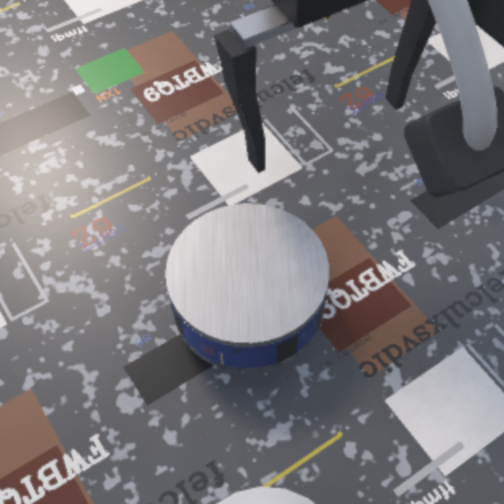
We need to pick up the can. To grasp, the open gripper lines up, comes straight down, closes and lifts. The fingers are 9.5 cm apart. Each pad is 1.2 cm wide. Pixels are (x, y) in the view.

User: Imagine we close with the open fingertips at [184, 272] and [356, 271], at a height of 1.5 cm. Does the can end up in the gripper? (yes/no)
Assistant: no
